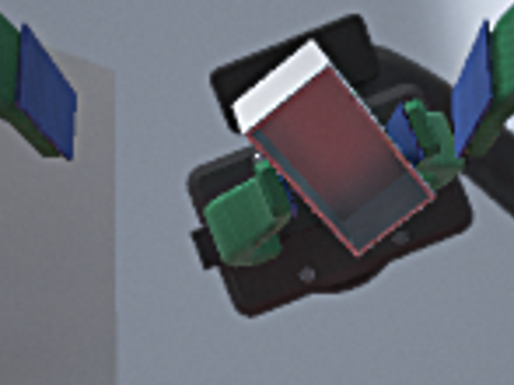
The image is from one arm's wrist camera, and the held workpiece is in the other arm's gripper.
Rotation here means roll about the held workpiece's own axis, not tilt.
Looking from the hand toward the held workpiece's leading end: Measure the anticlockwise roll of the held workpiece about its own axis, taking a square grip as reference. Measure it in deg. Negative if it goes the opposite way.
-19.1
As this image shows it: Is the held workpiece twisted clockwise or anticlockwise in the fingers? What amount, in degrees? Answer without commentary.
19.1 degrees anticlockwise
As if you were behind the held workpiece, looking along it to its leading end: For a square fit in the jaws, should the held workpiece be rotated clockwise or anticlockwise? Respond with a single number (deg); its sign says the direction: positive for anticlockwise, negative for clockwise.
+19.1
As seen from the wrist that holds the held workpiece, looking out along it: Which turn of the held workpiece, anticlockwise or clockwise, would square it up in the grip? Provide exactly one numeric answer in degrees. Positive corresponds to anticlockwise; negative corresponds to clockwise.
+19.1
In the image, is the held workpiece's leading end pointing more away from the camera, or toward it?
Toward
